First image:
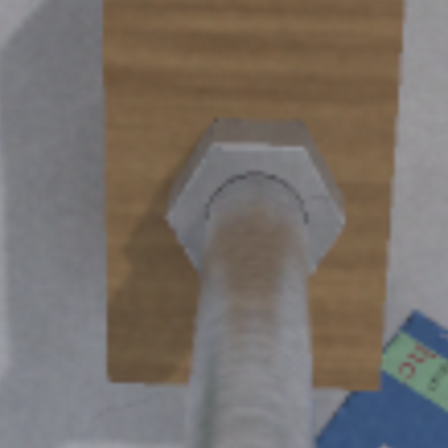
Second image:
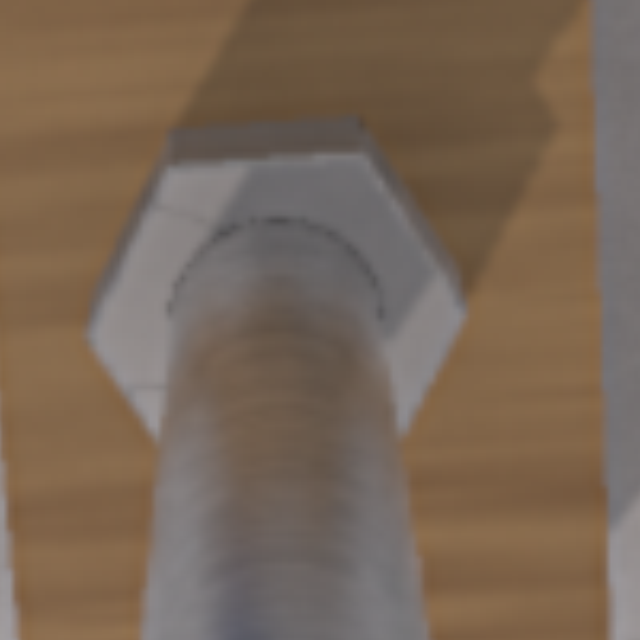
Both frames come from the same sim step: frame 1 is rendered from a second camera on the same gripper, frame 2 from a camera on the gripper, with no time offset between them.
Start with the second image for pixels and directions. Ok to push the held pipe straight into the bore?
Yes. It's lined up and straight, so guide it straight in.
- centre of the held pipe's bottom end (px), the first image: (255, 223)
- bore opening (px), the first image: (255, 222)
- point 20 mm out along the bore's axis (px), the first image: (253, 269)
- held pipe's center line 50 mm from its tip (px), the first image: (251, 360)
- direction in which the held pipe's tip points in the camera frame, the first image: [0.00, -0.48, 0.88]
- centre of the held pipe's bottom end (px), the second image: (276, 325)
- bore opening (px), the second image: (276, 325)
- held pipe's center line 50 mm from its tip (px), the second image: (281, 528)
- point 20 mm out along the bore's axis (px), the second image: (279, 399)
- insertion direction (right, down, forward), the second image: [0.03, -0.35, 0.94]
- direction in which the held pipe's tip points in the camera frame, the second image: [0.03, -0.34, 0.94]
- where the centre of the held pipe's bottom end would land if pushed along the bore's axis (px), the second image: (276, 324)
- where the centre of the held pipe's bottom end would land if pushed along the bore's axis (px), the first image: (255, 222)
